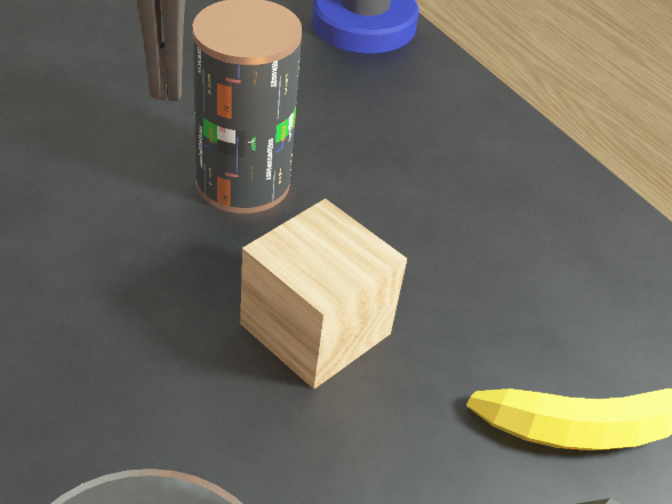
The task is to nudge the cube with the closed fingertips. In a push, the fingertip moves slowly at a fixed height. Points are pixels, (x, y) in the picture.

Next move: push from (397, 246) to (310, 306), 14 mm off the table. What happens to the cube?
It slides, and turns counterclockwise by about 25° (seen from above).
